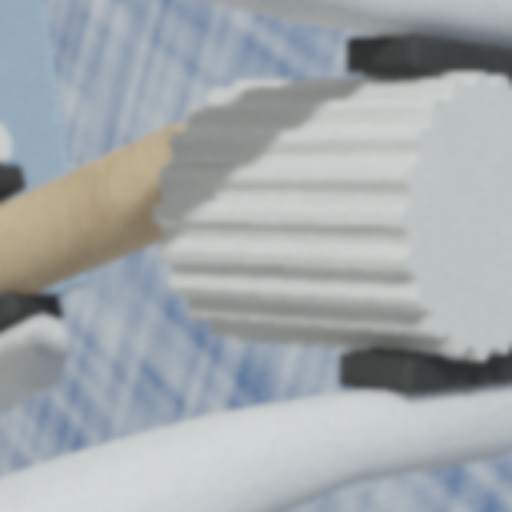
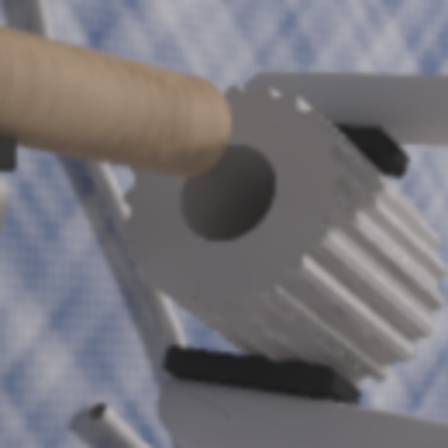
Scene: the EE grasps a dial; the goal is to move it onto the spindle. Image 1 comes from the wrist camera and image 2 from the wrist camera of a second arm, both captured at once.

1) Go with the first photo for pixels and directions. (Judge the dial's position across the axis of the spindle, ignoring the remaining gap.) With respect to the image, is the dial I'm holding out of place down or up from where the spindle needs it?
down
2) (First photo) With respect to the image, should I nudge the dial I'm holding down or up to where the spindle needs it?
up
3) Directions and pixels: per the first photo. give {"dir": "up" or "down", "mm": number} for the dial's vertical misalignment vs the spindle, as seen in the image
{"dir": "down", "mm": 4}
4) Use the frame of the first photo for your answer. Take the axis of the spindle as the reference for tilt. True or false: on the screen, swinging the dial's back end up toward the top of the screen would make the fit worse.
False
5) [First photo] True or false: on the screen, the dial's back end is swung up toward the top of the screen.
False
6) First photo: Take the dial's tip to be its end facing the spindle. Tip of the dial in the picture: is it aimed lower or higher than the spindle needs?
higher
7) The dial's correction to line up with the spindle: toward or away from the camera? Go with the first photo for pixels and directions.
Away
